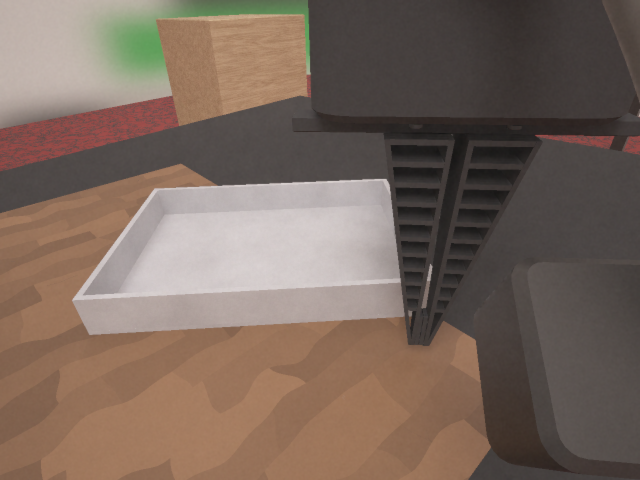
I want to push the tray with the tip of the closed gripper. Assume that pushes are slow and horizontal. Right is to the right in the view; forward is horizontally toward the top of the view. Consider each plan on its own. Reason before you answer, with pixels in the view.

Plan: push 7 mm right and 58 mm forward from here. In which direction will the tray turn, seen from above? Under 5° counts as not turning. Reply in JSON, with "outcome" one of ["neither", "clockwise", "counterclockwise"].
Center of mass: [269, 247]
Path: [417, 340] to [408, 277]
Looking along the push, its line passes 106 mm right of the center of mass.
Pushing on the right turns it counterclockwise.
Answer: {"outcome": "counterclockwise"}

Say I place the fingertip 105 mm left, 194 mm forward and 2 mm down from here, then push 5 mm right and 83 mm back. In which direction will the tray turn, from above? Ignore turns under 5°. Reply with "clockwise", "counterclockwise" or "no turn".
Center of mass: [269, 247]
Path: [271, 196] to [266, 240]
Looking along the push, its line passes 3 mm right of the center of mass.
That leaves almost no lever to turn it.
Answer: no turn
